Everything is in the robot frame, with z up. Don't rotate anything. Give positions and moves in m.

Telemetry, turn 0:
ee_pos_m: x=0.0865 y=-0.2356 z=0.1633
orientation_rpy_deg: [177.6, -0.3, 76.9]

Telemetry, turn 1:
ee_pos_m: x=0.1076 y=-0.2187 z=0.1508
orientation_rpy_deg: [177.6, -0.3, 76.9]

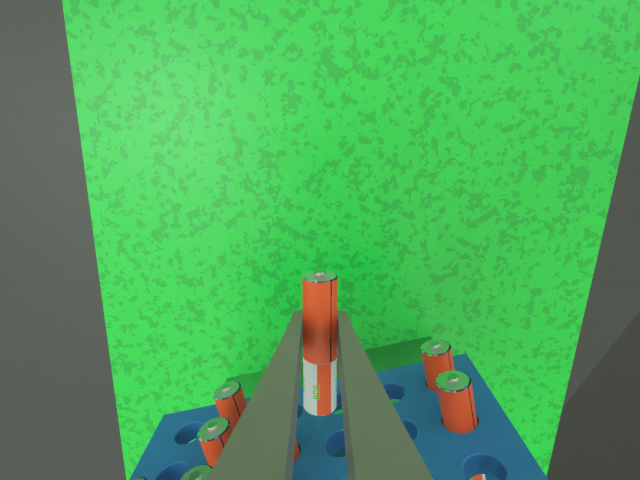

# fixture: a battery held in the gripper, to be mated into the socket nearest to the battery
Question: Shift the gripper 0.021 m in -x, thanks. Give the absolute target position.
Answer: x=0.0866 y=-0.2187 z=0.1508
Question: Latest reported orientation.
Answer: [177.6, -0.3, 76.9]
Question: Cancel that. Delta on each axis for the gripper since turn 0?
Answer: x=0.0211 y=0.0169 z=-0.0125
